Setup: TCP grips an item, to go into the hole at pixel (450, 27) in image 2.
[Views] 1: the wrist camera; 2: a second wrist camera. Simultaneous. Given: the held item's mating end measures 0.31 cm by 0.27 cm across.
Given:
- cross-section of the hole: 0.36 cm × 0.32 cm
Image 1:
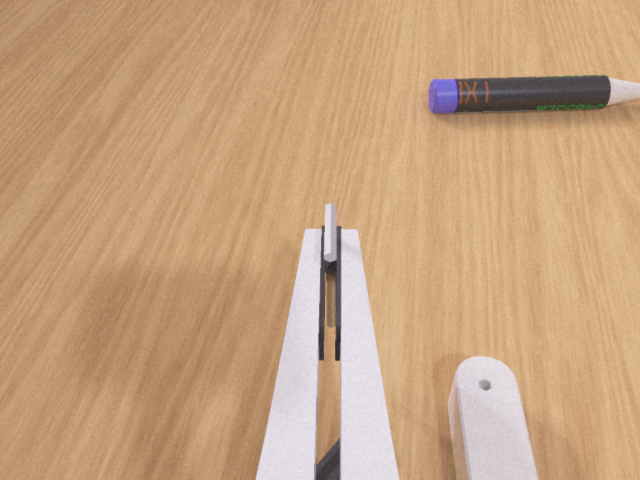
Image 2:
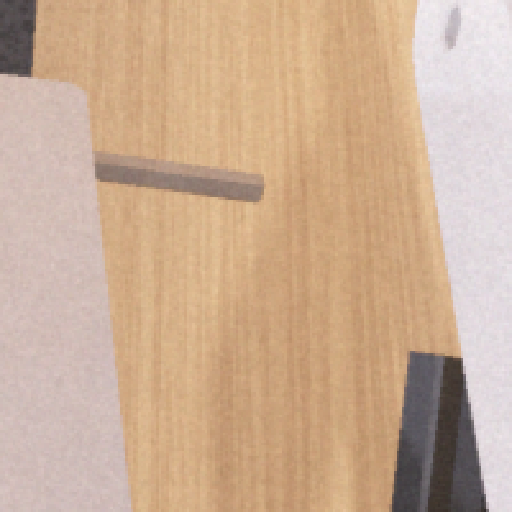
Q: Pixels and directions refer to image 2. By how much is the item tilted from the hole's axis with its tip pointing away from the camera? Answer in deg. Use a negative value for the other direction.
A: -1
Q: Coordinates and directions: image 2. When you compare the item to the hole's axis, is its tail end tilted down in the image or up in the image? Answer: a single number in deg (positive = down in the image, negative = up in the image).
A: 1
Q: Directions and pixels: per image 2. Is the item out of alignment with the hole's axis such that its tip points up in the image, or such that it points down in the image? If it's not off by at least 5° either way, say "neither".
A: neither
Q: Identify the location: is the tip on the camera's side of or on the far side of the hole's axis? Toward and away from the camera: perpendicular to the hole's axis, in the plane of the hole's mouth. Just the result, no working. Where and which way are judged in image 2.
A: Far side
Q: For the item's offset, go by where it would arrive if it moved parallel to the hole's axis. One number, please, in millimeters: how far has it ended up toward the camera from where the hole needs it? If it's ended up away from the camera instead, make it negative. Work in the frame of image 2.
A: -41 mm
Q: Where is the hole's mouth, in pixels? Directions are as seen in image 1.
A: (485, 384)
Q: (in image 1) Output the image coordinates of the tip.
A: (331, 324)
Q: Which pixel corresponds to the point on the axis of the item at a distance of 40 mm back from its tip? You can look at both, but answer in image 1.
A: (331, 219)
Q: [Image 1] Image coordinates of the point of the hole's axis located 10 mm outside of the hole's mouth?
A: (492, 362)
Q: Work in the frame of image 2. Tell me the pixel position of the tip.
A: (261, 189)
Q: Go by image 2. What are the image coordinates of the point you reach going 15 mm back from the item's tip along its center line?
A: (113, 168)
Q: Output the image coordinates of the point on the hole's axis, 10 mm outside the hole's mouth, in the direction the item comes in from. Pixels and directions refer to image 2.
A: (319, 6)
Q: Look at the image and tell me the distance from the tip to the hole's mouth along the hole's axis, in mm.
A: 2 mm
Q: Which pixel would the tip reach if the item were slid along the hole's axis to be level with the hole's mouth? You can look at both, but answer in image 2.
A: (276, 191)
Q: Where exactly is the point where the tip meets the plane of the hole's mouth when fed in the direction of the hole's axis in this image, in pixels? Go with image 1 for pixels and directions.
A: (331, 327)
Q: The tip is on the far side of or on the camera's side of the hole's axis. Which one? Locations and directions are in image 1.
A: Far side
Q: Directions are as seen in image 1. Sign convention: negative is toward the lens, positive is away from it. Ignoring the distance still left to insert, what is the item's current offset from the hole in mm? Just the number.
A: 9
